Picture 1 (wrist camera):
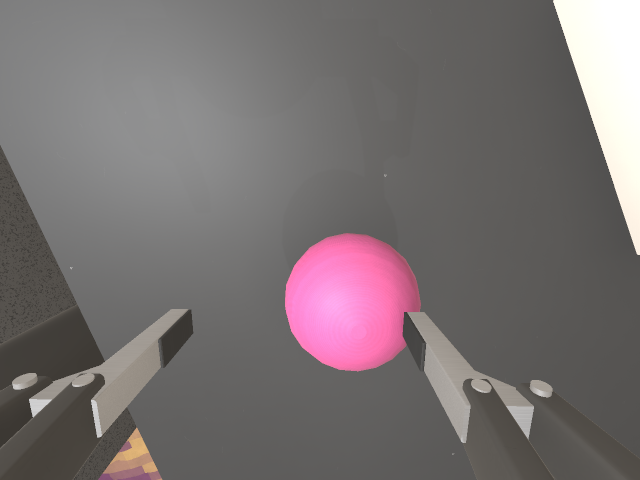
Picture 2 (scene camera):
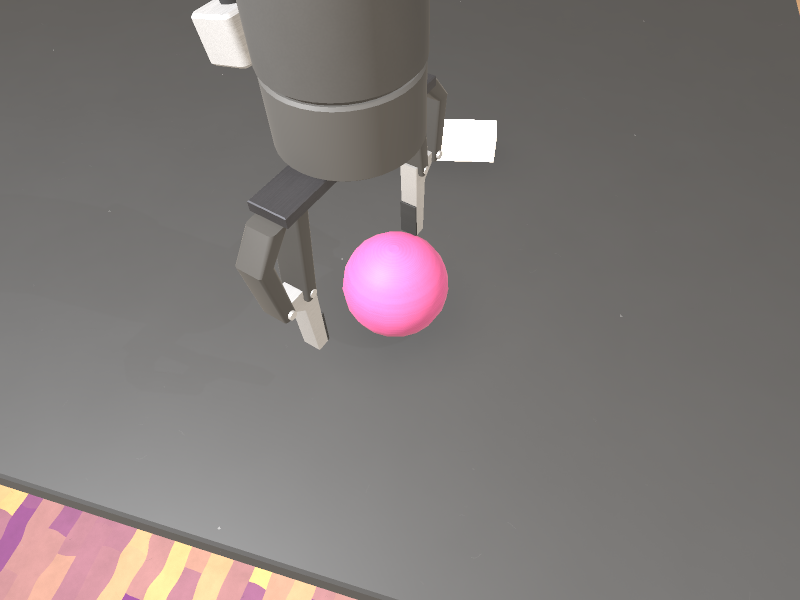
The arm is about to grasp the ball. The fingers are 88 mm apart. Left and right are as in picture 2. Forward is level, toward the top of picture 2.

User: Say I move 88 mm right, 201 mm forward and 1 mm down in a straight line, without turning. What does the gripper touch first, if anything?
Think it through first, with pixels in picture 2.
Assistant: Path of the gripper's tip: (367, 280) to (487, 80)
Height above the table: 63 mm to 61 mm
After 55 mm, a finger hits the ball at (372, 266).
Answer: The ball
